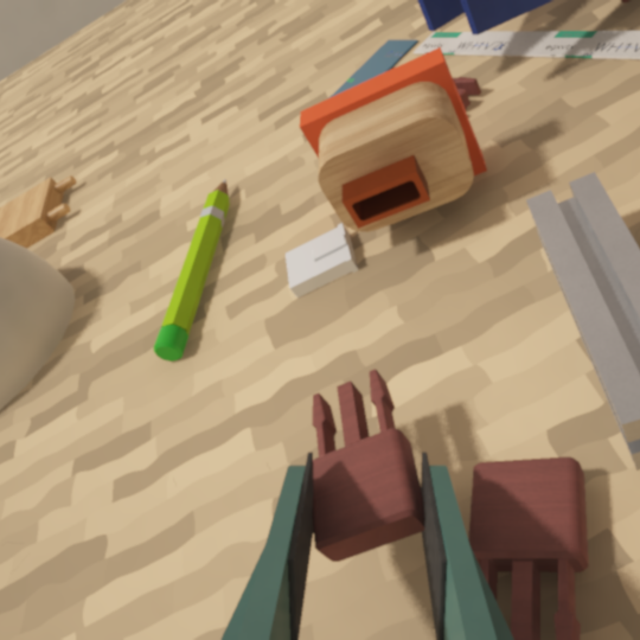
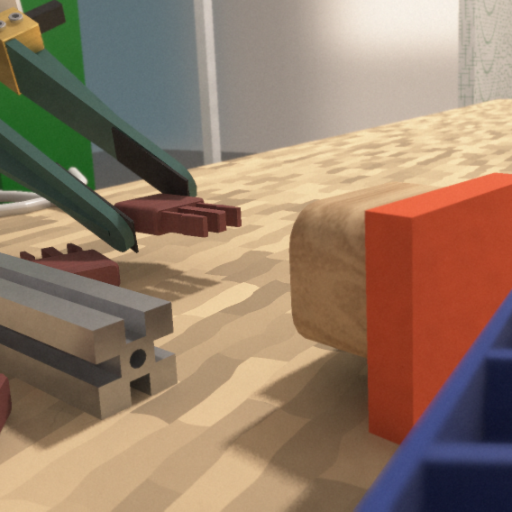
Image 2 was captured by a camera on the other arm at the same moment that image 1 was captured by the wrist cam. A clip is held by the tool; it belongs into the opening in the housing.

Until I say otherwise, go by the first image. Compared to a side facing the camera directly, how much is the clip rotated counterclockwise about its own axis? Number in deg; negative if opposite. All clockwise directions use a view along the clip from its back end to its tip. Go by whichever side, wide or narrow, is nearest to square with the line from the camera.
21.1
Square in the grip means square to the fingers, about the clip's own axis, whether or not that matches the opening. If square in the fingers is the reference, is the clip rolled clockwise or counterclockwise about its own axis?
counterclockwise
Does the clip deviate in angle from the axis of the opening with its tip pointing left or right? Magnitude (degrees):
left, 6.0°
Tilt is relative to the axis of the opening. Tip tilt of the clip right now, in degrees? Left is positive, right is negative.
+6.0°
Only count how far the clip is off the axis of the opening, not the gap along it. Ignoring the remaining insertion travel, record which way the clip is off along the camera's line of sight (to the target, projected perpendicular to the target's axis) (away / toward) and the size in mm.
Away, 11.2 mm
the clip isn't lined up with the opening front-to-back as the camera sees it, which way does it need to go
forward, toward the camera
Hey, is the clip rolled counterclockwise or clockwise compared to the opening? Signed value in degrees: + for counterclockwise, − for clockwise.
0.2
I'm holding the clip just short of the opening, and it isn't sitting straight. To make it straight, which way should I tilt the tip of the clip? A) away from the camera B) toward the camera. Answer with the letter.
B
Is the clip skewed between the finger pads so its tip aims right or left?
left
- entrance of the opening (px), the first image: (386, 201)
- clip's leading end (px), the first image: (349, 389)
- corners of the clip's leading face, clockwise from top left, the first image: (312, 395), (375, 368), (386, 383), (324, 409)
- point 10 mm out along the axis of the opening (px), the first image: (387, 220)
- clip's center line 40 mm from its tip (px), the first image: (370, 529)
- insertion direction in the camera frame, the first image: [-0.03, -0.72, 0.69]
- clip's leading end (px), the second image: (222, 222)
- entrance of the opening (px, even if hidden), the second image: (338, 246)
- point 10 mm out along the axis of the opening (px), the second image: (310, 241)
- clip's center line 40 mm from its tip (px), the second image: (143, 210)
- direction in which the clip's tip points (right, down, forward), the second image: [0.84, 0.08, -0.53]
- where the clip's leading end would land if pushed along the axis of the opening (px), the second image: (377, 252)
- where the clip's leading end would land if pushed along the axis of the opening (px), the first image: (347, 231)
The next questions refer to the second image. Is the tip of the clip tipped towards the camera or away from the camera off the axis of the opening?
away
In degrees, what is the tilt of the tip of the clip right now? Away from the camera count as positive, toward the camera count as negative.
+6.0°
